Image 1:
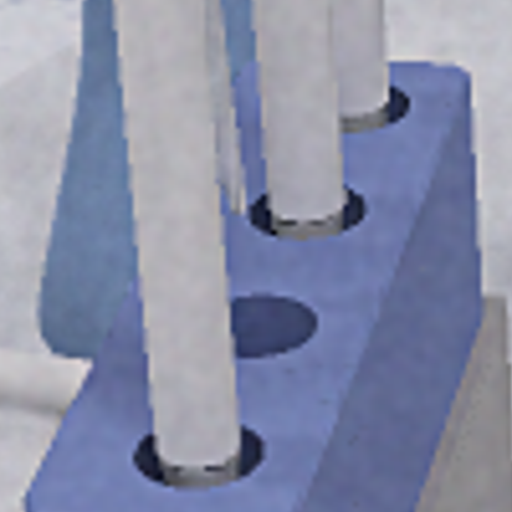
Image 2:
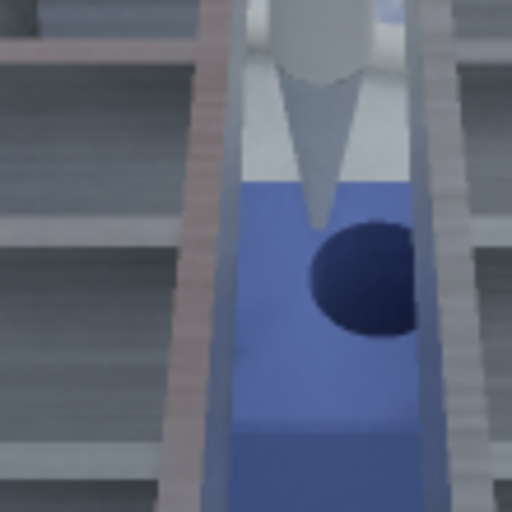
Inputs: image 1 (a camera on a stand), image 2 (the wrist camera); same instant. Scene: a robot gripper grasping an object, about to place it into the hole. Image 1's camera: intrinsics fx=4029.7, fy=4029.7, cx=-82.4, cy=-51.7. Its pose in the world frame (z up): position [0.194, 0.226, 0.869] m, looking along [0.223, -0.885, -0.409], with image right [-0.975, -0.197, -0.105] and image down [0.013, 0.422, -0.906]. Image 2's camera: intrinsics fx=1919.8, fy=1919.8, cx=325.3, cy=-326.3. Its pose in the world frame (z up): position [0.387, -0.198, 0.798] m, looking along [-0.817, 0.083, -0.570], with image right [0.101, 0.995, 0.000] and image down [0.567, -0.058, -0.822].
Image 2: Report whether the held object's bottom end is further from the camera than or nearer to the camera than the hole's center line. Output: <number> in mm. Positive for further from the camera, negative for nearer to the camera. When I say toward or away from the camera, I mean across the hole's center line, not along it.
-2.6
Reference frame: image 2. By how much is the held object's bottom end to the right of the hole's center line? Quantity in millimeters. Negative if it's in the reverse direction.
-6.1
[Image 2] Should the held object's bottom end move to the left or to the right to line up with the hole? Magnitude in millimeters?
right, 6.1 mm
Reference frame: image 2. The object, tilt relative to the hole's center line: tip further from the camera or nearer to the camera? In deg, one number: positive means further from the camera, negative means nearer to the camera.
9
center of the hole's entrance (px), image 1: [256, 325]
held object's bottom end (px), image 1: [240, 210]
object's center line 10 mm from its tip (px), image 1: [220, 135]
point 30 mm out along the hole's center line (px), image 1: [237, 96]
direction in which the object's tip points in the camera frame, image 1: [0.26, 0.90, 0.36]
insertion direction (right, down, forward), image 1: [0.11, 0.91, 0.41]
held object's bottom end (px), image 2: [318, 222]
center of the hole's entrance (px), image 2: [379, 278]
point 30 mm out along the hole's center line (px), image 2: [384, 74]
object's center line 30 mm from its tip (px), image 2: [321, 44]
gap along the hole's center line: 11.8 mm
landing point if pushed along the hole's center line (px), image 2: [319, 298]
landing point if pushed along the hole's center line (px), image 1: [247, 298]
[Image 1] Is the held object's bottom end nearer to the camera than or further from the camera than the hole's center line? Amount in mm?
further, 6.6 mm
